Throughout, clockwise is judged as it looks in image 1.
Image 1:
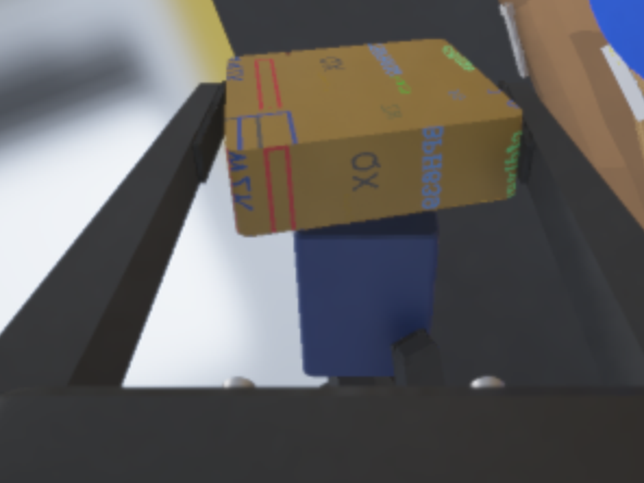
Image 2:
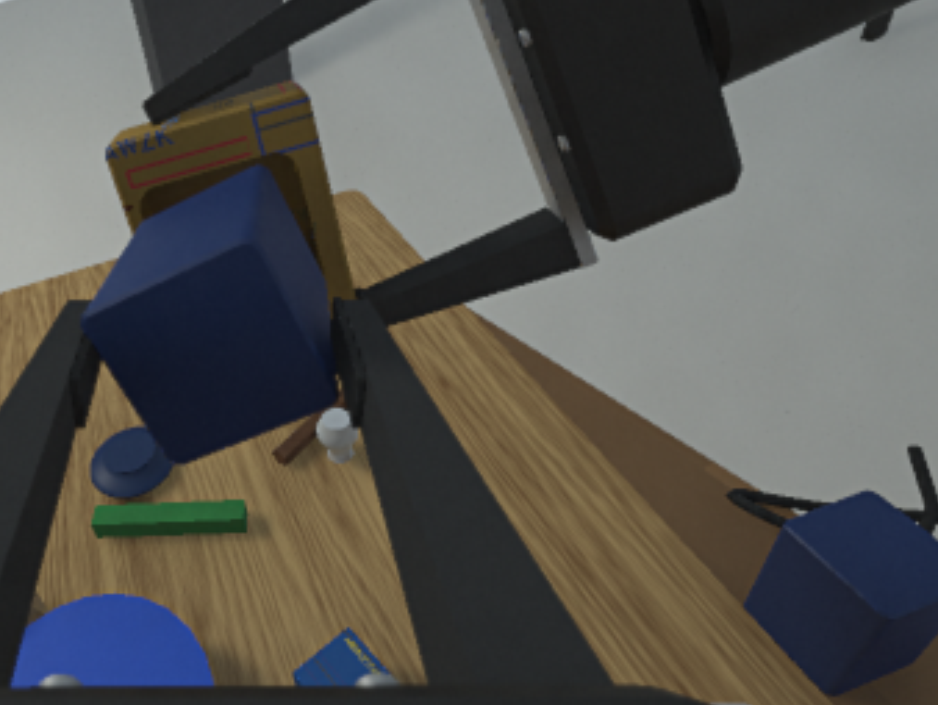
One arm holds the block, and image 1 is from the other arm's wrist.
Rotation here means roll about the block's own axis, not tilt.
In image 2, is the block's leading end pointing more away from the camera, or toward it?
away

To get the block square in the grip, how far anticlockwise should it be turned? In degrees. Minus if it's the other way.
28
